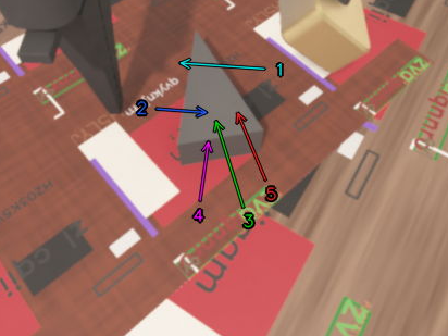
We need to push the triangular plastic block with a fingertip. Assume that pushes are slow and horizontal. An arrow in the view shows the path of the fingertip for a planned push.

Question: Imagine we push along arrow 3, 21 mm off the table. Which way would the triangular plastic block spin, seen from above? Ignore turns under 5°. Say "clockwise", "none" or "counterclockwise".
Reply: none
